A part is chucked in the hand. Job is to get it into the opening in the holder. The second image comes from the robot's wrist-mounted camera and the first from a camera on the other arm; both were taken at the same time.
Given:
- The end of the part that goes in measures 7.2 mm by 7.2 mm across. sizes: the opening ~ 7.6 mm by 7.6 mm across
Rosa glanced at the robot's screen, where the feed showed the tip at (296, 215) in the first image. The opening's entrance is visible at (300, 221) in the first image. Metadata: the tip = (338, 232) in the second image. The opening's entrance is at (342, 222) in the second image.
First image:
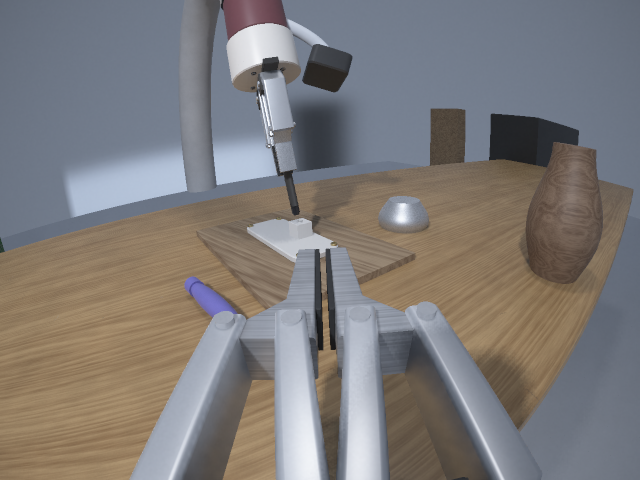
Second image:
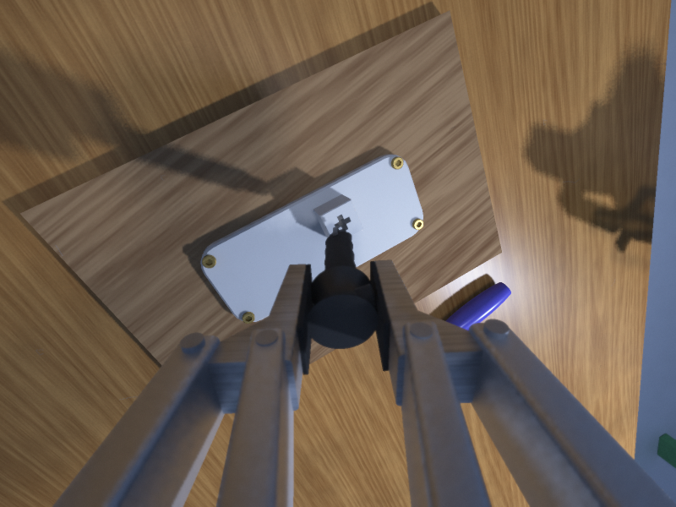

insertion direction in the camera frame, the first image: [0.04, 0.93, 0.36]
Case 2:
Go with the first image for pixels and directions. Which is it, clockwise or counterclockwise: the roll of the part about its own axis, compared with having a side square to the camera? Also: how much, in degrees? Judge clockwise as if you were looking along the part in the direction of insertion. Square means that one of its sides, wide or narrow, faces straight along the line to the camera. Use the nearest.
Unclear from this view: probably between 15° clockwise and 45° counterclockwise. A closer look or another angle would help.
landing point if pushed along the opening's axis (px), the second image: (334, 228)
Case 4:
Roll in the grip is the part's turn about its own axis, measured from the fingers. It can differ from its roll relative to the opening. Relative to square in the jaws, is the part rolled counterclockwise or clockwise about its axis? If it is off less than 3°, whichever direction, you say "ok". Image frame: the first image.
counterclockwise
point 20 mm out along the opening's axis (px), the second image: (358, 235)
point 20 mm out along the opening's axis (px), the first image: (298, 200)
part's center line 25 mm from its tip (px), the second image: (339, 259)
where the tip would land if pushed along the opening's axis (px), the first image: (297, 220)
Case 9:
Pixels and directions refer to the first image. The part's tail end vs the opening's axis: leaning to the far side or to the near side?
far side
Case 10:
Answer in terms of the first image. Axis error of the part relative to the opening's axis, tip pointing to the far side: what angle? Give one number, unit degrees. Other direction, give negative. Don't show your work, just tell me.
-15
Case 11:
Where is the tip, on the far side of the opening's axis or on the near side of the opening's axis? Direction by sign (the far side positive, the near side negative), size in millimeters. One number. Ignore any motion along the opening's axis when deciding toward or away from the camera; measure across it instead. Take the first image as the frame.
3.4
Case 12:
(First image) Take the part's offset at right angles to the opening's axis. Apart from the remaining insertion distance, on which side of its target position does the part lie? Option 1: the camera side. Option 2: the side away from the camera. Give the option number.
2
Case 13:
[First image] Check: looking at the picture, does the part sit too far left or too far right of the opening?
Too far left
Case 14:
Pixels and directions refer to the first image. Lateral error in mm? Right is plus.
-2.8 mm
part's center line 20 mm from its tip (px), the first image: (291, 193)
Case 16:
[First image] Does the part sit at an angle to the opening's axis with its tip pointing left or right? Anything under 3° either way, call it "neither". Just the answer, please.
right
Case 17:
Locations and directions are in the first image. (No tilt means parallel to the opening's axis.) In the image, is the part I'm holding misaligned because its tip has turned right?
Yes
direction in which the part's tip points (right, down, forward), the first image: [0.21, 0.97, 0.12]
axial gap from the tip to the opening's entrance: 5.2 mm
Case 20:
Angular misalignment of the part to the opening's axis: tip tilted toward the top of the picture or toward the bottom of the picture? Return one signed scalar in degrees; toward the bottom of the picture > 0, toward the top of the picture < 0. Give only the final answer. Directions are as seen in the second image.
-7
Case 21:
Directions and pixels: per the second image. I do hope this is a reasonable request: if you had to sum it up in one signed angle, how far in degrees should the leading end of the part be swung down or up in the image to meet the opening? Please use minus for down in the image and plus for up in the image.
-7°
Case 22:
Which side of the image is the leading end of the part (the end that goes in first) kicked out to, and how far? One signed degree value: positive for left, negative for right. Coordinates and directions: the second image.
-16°
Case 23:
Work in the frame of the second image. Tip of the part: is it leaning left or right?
Right.
